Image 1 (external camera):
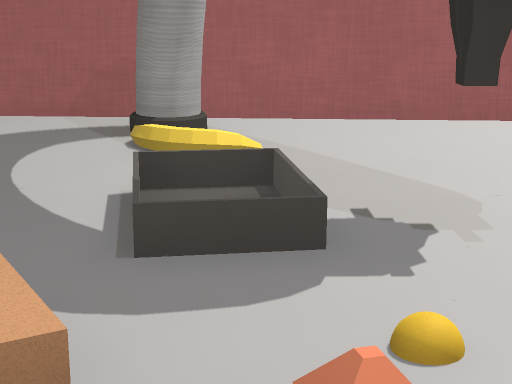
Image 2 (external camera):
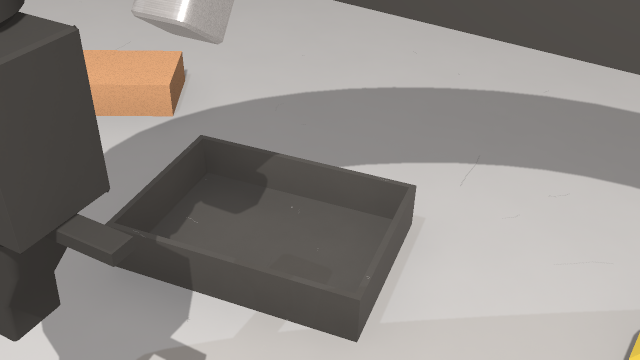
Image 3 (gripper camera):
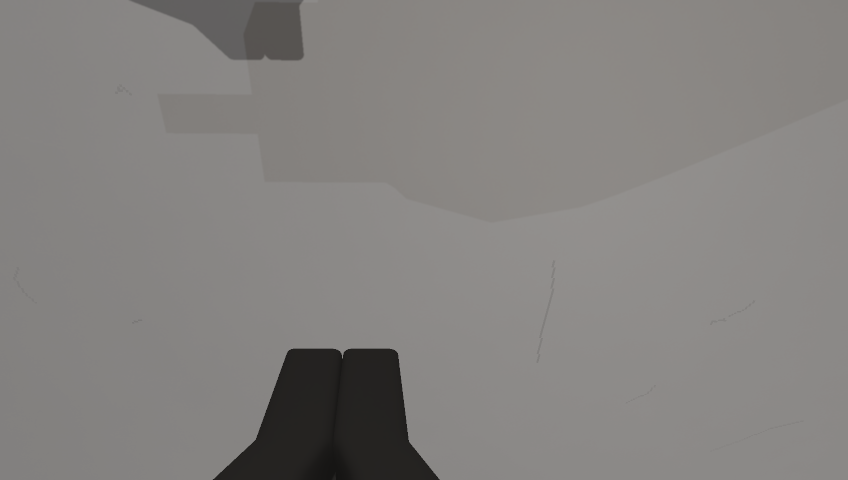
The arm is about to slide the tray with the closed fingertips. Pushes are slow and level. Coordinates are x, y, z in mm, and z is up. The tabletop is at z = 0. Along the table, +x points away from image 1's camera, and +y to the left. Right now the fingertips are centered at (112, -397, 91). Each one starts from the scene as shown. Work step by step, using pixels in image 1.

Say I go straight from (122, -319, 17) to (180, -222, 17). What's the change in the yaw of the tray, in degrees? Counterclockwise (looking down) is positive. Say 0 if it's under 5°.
Center of mass: (217, 202)
Path: (352, 188) to (217, 170)
Looking along the push, its line passes 60 mm right of the center of mass.
Pushing on the right turns it counterclockwise.
Answer: 32

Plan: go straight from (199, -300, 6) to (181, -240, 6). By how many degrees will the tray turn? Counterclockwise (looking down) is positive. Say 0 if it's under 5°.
Center of mass: (217, 202)
Path: (316, 179) to (241, 184)
Looking along the push, its line passes 65 mm right of the center of mass.
Pushing on the right turns it counterclockwise.
Answer: 19
